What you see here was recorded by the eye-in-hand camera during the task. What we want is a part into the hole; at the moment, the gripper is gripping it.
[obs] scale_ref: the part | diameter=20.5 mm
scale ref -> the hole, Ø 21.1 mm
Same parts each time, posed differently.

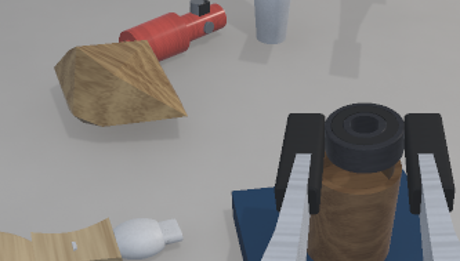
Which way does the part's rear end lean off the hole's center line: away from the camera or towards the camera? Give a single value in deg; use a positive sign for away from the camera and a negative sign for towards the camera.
-2
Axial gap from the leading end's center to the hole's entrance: 5.7 mm

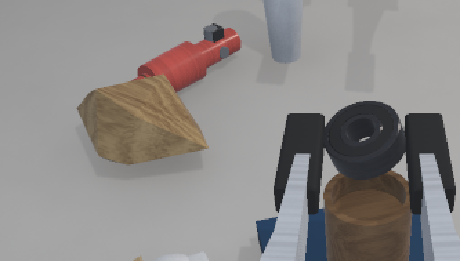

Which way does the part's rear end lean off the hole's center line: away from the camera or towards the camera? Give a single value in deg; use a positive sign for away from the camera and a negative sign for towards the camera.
-13
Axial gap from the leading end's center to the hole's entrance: 16.7 mm

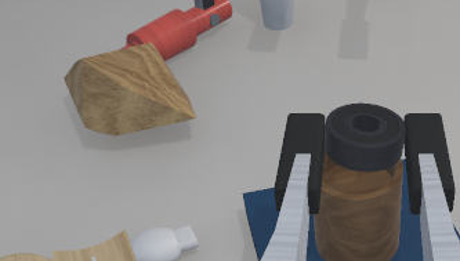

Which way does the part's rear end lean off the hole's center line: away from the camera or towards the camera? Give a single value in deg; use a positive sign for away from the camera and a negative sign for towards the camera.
6
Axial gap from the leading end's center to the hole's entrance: 6.9 mm

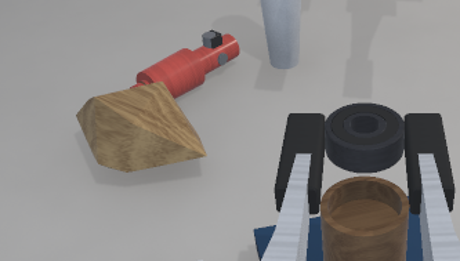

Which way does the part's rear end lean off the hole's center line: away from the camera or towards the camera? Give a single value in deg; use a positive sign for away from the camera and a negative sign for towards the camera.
0
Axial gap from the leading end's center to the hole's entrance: 20.8 mm

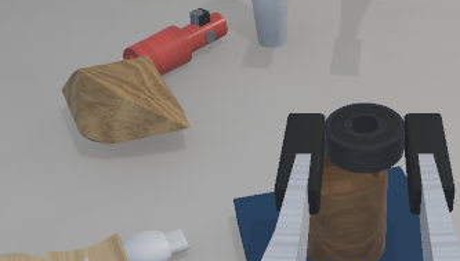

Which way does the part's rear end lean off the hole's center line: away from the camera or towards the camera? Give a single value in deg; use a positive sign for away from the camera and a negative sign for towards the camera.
0
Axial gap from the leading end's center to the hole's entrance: 9.8 mm
